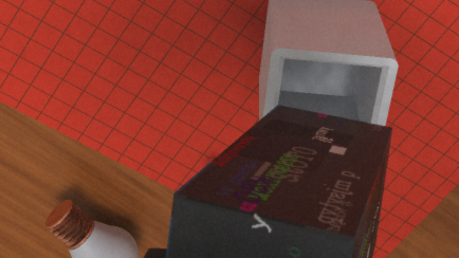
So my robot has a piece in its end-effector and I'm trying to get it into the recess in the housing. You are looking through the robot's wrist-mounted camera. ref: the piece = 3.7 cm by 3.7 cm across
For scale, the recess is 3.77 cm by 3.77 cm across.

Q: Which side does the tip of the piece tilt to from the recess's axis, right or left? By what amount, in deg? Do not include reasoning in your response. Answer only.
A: 12° right
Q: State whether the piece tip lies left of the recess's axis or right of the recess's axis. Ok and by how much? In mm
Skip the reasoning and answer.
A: 3.5 mm left
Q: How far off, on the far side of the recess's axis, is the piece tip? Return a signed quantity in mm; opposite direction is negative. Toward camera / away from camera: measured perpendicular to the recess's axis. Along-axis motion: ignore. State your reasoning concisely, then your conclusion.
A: Tip at (326, 171), recess at (326, 107)
Gap along the axis ≈ 47.7 mm
Pushed straight in, it lands at (315, 89)
Its miss has a component of 19.3 px toward the camera
Scale that way ≈ 2.18 px/mm
Offset = 19.3 / 2.18 = 8.9 mm
Answer: -8.9
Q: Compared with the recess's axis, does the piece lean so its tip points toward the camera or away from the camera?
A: away
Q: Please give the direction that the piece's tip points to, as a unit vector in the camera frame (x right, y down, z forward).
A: [0.26, -0.02, 0.97]
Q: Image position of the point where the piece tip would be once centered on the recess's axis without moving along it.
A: (340, 192)
